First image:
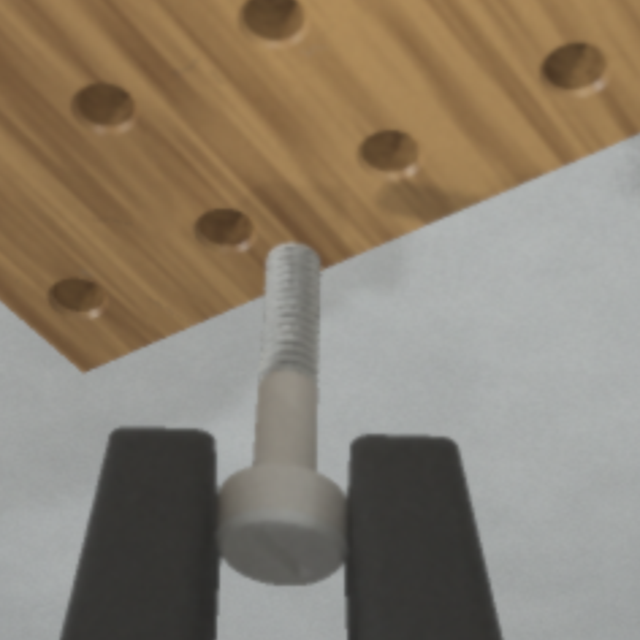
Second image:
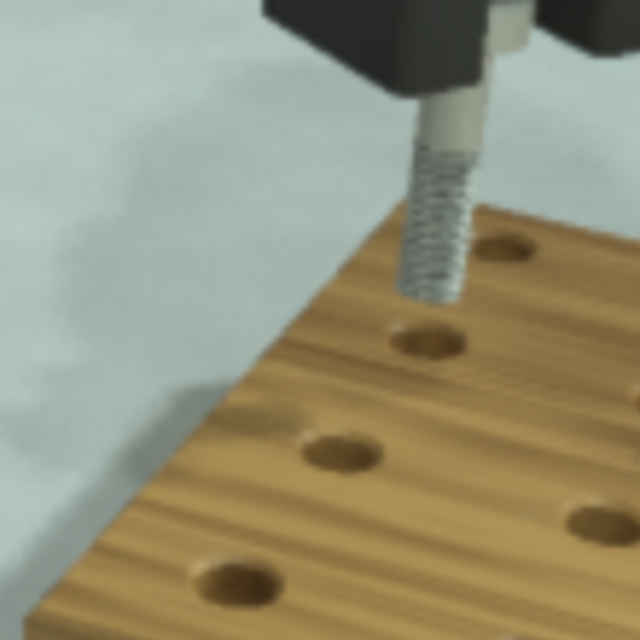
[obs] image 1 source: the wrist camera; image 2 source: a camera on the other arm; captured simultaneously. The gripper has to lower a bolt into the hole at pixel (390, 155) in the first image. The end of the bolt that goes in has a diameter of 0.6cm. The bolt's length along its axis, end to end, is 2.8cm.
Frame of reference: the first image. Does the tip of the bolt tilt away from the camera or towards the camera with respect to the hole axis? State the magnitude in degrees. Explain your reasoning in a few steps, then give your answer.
If it were straight, the bolt would be seen about 52° from end-on
It's seen about 53° from end-on
Its tail end leans 53 - 52 = 1° away from the camera, so its tip points towards the camera
So: towards, 1 degree

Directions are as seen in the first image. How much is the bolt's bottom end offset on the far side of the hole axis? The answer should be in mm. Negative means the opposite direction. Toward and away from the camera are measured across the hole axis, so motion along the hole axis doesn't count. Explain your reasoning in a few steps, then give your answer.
The first image: tip at (294, 259), hole at (390, 155)
The second image: tip at (428, 291), hole at (339, 449)
Let g be the gap along the axis, d the offset away from the first image's camera, and s the offset to the right in the first image
s ≈ -11.3 mm
In the first image it looks 10.0 mm out along the axis: 0.73 g + 0.68 d + 0.04 s = 10.0
In the second image it looks 6.3 mm across the axis (right is positive): -0.66 d - 0.75 s = 6.3
Solving: g = 11.2 mm, d = 3.3 mm
So: 3.3
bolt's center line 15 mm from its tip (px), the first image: (287, 397)
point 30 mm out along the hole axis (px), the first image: (415, 414)
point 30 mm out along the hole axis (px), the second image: (372, 132)
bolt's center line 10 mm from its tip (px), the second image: (442, 187)
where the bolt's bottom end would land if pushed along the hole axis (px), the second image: (414, 403)
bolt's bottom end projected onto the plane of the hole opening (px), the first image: (294, 177)

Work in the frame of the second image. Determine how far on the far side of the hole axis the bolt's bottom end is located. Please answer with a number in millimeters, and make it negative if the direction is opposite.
10.1
